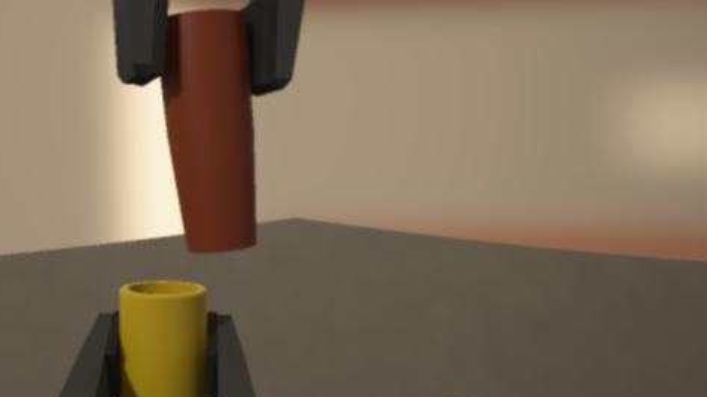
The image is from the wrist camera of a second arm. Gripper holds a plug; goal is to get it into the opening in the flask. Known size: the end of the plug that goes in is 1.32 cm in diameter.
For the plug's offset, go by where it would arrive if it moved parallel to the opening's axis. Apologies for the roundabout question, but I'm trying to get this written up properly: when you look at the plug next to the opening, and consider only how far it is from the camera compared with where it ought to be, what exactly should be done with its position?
Move it farther from the camera
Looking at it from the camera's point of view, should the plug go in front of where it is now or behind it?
behind
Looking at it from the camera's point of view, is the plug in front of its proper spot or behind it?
front
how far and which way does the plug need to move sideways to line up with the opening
9.8 mm left
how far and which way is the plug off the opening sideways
9.8 mm right
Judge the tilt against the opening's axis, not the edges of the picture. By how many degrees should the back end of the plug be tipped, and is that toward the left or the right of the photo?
6°, toward the right.
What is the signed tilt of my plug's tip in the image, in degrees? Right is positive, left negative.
6°
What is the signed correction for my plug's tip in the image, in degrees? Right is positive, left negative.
-6°
